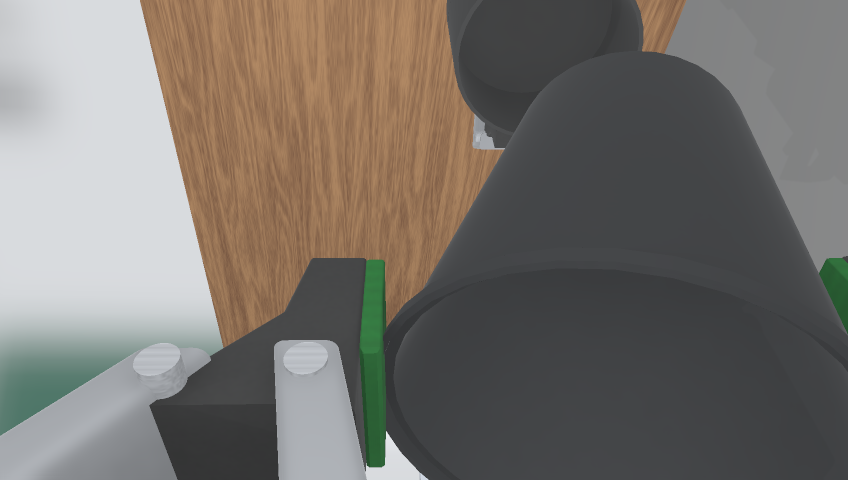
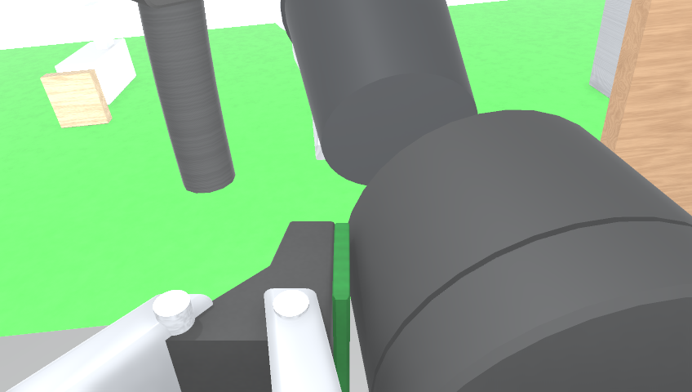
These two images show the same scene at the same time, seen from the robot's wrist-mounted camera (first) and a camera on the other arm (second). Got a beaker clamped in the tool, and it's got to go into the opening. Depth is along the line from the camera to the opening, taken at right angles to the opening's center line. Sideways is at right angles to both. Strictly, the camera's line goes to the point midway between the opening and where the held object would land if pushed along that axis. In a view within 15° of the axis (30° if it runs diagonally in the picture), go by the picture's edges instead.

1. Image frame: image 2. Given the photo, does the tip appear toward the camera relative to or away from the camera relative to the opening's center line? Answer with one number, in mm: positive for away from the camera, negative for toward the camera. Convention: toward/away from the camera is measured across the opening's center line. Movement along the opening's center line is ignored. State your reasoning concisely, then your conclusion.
Image 2: tip at (399,137), opening at (481,239)
Image 1: tip at (625,156), opening at (547,57)
Let g be the gap along the axis, d the offset away from image 2's camera, and s the offset to the right in image 2
s ≈ -5.3 mm
In image 2 it looks 36.5 mm out along the axis: 0.71 g - 0.7 d - 0.03 s = 36.5
In image 1 it looks 25.6 mm out along the axis: 0.46 g + 0.76 d + 0.46 s = 25.6
Solving: g = 54.8 mm, d = 3.7 mm
Final answer: +3.7
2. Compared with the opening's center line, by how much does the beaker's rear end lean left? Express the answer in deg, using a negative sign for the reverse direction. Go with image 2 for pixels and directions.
-9
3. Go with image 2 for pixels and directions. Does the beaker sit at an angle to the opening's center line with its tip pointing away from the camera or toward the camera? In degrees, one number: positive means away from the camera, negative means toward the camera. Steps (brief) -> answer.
Tip at (399,137)
50 mm back along its center line: (371,35)
If it were straight, that would be at (369,76)
The difference has a component of 36.7 px toward the camera
At about 2.63 px/mm, that's 36.7 / 2.63 = 14.0 mm
Its rear end leans asin(14.0 / 50) = 16° that way, so its tip points away from the camera
Final answer: +16
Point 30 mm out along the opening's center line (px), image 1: (570,109)
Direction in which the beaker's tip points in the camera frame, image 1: [0.29, -0.62, 0.73]
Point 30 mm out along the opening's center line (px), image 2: (435,161)
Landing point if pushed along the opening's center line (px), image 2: (462,263)
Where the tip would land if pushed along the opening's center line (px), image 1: (570,48)
